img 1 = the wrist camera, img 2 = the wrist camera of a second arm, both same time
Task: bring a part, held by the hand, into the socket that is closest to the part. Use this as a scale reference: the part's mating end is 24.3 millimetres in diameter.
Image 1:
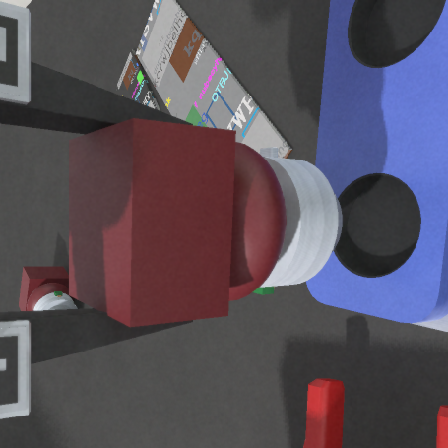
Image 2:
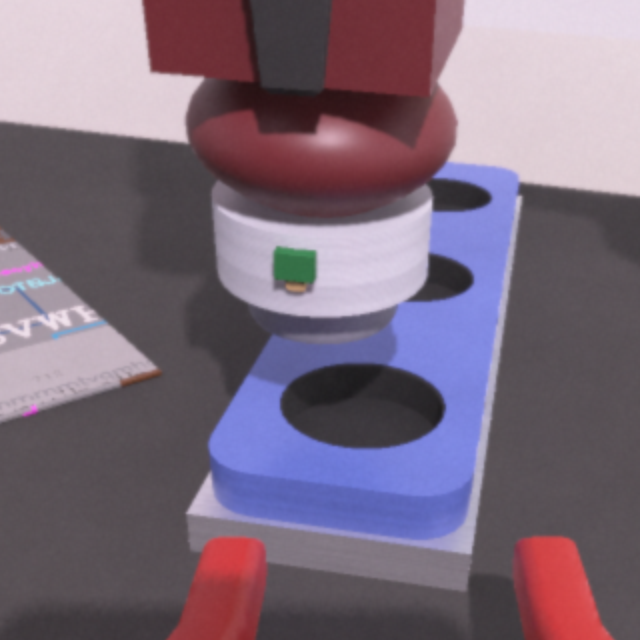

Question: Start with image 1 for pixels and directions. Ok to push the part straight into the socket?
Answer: Not yet. Swing the part's tail end 2° toward the top of the picture, pivoting on its tip. Move the part 7.0 mm toward the viewer. Then guide it straight in.
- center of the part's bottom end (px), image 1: (307, 222)
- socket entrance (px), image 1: (370, 225)
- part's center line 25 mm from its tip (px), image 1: (234, 222)
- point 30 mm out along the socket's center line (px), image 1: (290, 220)
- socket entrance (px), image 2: (362, 402)
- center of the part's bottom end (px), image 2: (323, 309)
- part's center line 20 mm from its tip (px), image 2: (322, 187)
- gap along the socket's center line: 16.9 mm
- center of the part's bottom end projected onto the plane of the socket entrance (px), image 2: (323, 398)
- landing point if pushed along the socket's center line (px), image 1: (349, 225)

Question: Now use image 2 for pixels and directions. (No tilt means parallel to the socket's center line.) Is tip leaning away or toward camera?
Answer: away
